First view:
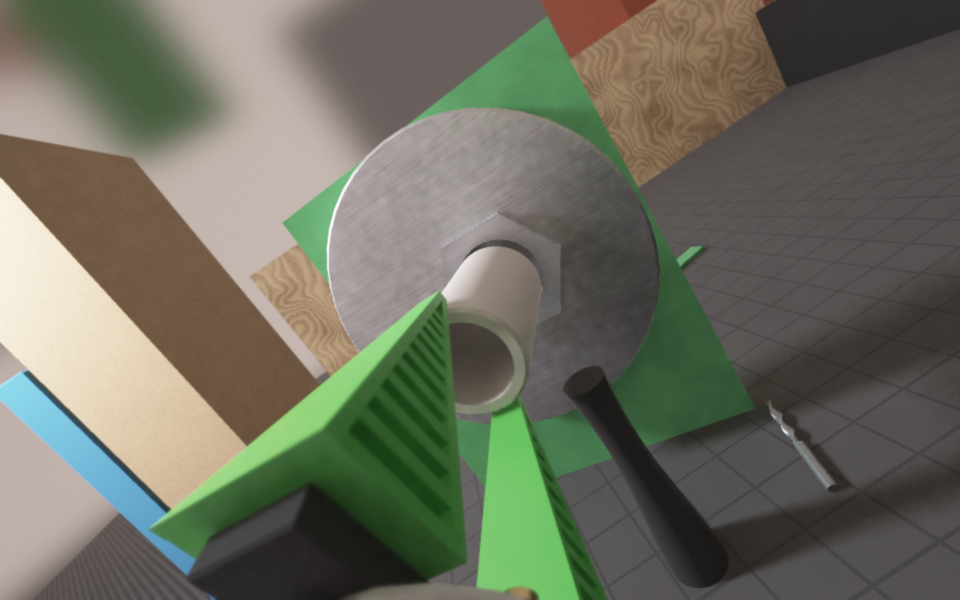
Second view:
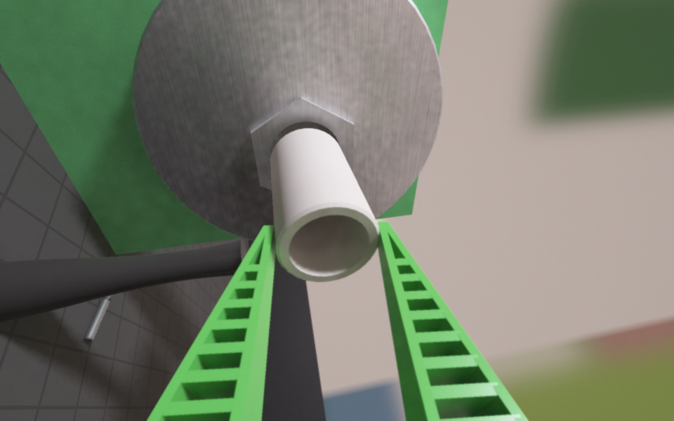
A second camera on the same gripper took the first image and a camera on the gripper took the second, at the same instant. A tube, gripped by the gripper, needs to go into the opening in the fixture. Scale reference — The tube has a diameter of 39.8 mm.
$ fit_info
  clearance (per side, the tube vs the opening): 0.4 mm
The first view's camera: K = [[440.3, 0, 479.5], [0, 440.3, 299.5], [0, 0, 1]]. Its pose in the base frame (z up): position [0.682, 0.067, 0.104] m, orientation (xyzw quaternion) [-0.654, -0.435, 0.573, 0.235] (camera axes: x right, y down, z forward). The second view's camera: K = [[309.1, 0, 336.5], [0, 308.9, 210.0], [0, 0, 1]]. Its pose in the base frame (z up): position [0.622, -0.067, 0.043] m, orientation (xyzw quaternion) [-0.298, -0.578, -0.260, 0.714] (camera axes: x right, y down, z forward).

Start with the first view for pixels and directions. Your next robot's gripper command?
It's lined up and straight, so push it straight in.

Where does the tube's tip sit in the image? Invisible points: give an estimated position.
[498, 288]

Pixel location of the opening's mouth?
[500, 280]

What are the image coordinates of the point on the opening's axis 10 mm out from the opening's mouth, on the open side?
[497, 288]

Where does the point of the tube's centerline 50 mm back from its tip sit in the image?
[477, 338]

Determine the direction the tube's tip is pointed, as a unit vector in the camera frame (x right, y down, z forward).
[0.18, -0.39, 0.90]

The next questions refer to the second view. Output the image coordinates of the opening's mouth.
[305, 156]

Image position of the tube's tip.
[307, 163]

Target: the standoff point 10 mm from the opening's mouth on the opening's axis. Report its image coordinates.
[308, 164]

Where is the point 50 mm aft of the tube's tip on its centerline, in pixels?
[322, 218]

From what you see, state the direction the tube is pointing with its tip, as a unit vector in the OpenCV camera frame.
[-0.20, -0.58, 0.79]

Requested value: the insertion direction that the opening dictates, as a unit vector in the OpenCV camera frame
[-0.20, -0.58, 0.79]

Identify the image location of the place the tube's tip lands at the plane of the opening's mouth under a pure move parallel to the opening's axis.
[305, 156]

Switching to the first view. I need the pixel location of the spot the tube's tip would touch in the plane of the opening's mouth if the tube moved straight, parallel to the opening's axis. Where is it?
[500, 281]

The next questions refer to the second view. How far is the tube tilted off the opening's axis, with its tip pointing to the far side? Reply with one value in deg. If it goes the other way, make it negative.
-0.1
